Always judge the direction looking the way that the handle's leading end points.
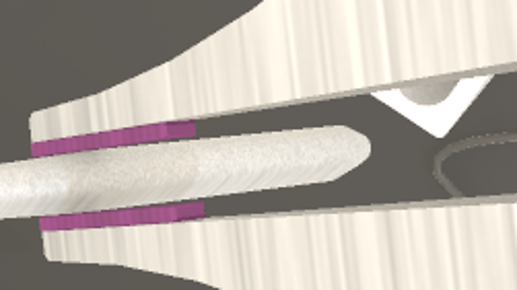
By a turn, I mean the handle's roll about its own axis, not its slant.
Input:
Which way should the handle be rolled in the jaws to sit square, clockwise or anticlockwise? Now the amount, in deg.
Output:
Clockwise, 27 degrees
